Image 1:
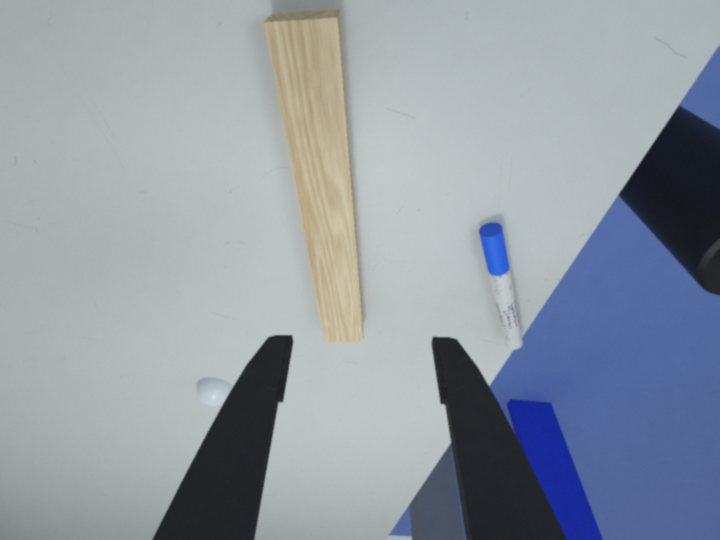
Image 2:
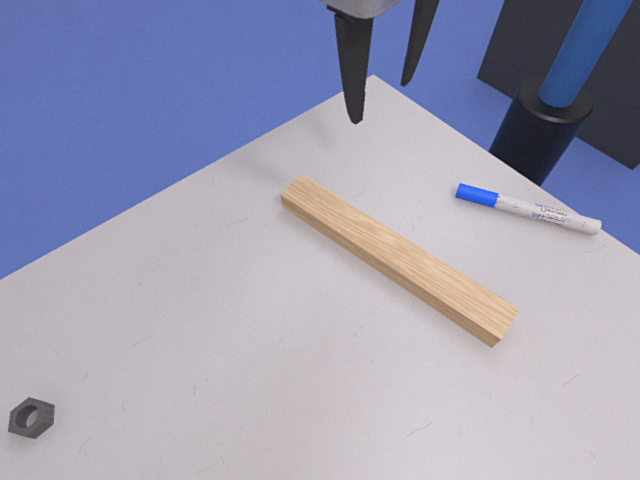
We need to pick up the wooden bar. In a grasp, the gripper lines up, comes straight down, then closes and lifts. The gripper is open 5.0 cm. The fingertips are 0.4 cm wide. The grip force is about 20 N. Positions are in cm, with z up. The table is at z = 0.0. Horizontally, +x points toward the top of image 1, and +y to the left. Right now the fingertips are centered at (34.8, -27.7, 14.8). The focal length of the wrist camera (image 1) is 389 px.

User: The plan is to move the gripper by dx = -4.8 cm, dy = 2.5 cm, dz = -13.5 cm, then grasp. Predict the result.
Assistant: It's held firmly, and lifts cleanly.

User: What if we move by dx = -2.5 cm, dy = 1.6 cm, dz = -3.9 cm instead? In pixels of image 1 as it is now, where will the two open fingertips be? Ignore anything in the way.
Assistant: (277, 304) and (381, 305)

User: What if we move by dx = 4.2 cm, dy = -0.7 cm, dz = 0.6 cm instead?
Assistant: (297, 260) and (478, 262)

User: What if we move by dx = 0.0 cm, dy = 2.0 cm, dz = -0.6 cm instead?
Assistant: (242, 324) and (376, 325)

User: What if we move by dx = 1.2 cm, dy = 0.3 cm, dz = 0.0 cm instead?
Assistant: (281, 315) and (428, 316)
